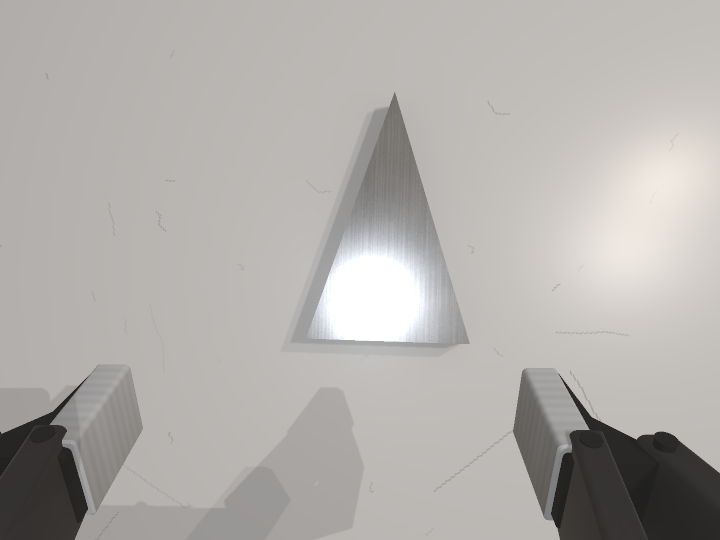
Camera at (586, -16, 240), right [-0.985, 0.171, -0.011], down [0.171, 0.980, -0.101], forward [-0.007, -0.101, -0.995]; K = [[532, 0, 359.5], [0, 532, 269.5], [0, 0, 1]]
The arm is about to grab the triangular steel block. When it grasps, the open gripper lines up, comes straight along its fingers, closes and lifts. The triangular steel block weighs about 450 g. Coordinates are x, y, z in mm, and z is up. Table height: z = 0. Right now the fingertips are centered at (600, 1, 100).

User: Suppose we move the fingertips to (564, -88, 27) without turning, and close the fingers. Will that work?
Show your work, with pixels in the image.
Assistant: Open fingertips: (270, 140) and (507, 141)
Their height above the table: 27 mm
Way in: clear.
Between the pads: nothing. They close 8 mm short of it.
Answer: No

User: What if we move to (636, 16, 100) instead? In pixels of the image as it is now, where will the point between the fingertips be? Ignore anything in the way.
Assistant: (194, 482)

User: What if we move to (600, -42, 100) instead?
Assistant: (299, 235)
